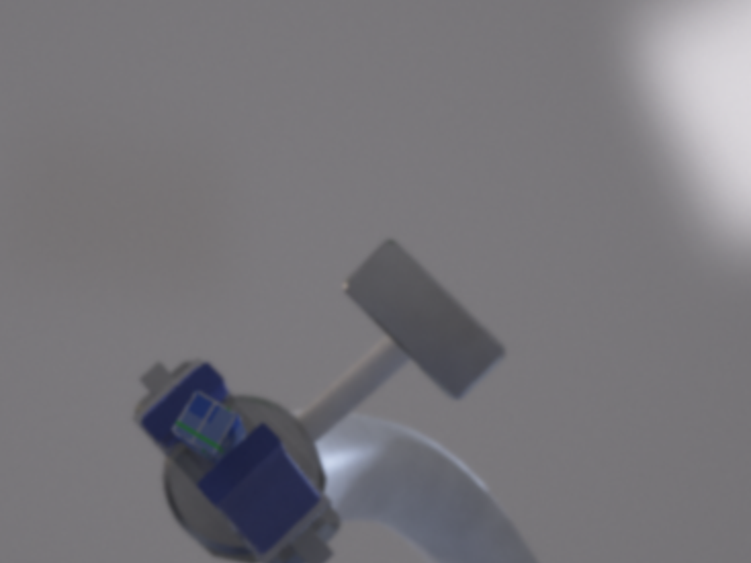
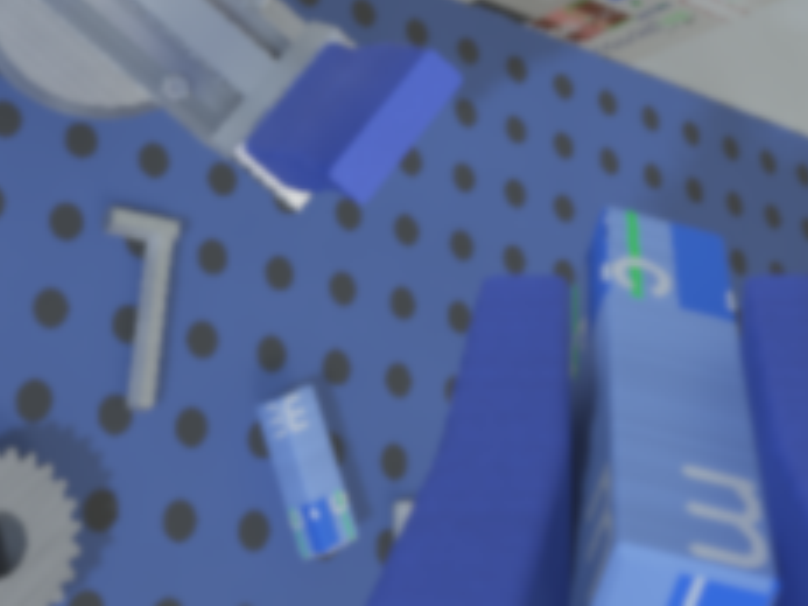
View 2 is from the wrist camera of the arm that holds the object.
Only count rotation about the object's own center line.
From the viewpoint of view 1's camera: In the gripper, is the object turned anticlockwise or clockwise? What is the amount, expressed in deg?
17 degrees anticlockwise

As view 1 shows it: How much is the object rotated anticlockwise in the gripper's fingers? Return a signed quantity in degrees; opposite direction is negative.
17
